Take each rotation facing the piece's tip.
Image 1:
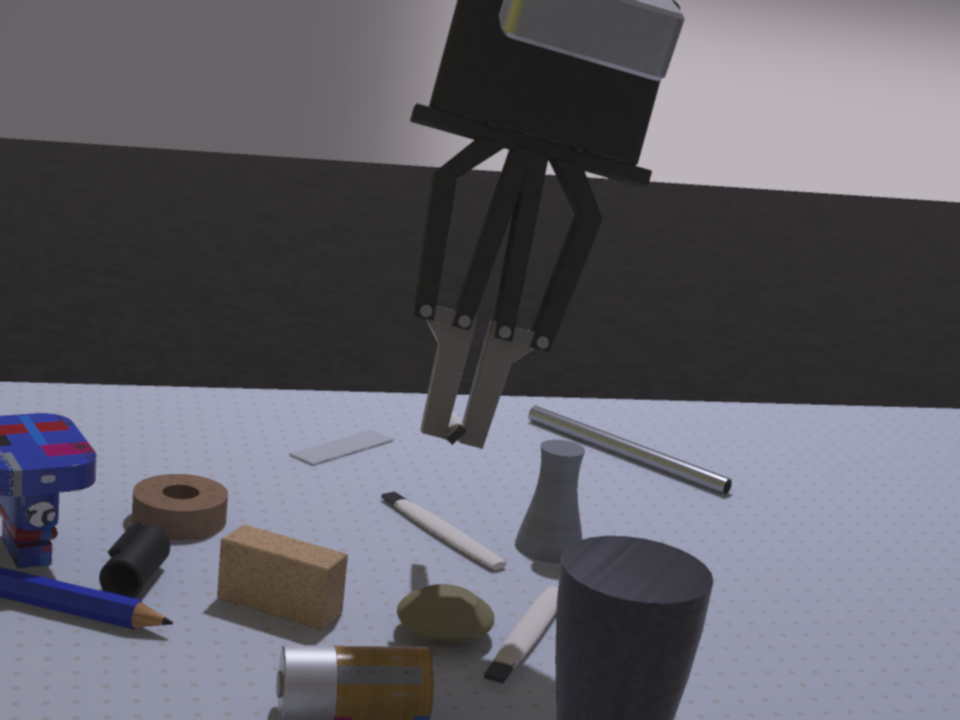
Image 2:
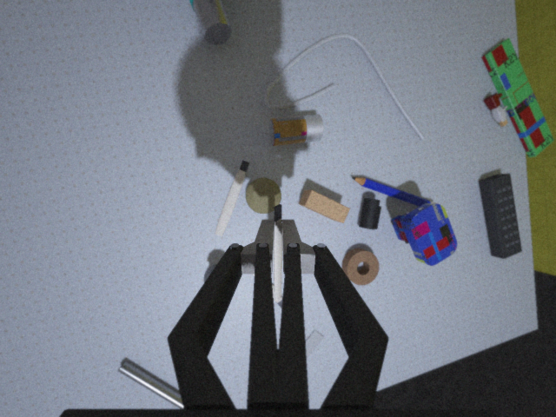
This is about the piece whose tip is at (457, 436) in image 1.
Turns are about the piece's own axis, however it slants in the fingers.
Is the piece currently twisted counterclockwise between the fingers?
no
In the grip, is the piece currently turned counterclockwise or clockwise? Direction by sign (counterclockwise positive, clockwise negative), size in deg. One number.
-31
